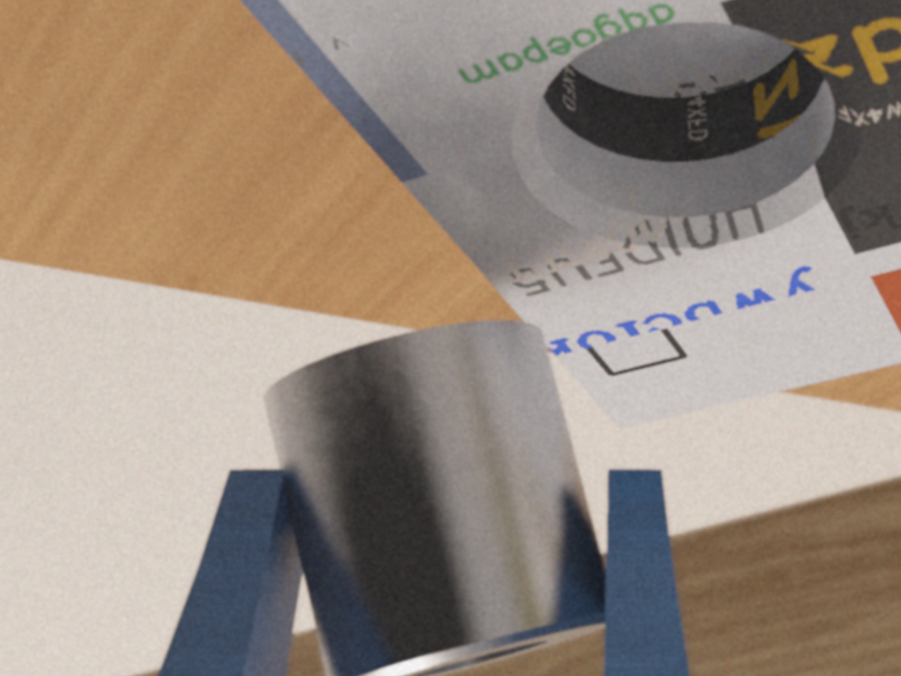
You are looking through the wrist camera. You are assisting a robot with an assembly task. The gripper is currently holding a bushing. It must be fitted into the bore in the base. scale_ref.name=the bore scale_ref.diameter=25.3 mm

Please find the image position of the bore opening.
(686, 145)
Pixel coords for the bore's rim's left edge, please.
(536, 143)
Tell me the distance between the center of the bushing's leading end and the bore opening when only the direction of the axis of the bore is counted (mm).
12
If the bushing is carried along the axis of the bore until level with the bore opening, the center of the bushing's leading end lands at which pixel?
(411, 257)
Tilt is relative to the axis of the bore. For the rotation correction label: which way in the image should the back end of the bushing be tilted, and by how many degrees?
Left, 15°
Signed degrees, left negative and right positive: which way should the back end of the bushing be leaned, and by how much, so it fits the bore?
-15°
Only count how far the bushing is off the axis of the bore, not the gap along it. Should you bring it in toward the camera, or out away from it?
In toward the camera
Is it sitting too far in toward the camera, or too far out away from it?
Too far out away from it
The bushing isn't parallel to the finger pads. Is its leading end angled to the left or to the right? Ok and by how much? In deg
15° left
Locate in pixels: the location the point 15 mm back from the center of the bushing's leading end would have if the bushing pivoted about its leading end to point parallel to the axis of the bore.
(397, 521)
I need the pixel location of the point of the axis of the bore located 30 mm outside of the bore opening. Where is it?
(704, 458)
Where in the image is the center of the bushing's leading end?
(405, 368)
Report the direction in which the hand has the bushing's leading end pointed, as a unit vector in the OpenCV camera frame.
[-0.26, -0.95, 0.19]
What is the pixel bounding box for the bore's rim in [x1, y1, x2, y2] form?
[536, 40, 835, 234]
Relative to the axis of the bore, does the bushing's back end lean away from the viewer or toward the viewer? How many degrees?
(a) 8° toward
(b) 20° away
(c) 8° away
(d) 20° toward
b
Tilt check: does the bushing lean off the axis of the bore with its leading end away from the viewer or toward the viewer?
toward
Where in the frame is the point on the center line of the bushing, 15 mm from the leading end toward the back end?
(446, 533)
